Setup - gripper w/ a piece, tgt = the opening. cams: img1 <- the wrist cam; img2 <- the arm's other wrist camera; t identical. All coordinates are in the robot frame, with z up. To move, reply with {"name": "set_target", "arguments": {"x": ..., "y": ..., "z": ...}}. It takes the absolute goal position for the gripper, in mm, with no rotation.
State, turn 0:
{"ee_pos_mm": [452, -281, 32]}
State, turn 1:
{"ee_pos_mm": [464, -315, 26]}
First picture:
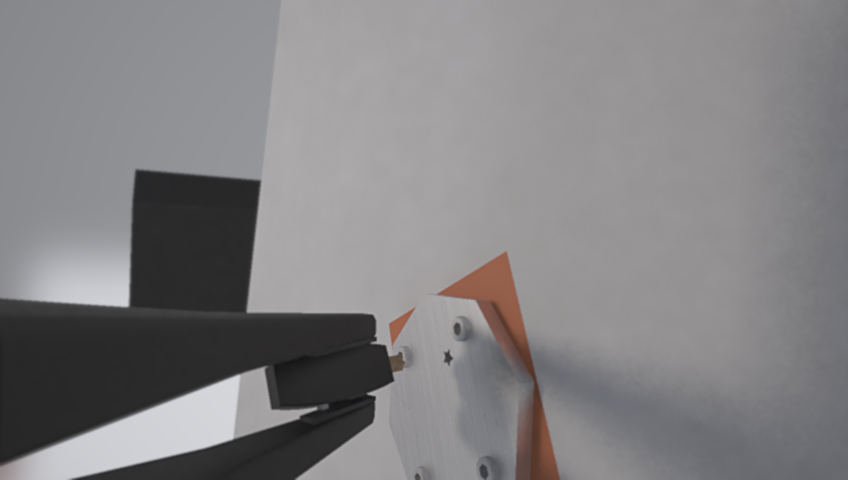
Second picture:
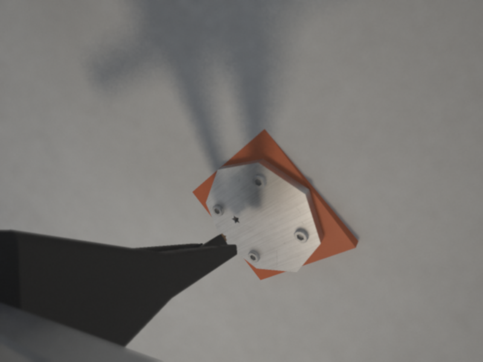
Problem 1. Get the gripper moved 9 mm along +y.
{"name": "set_target", "arguments": {"x": 464, "y": -306, "z": 26}}

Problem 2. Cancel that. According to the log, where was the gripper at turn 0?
[452, -281, 32]
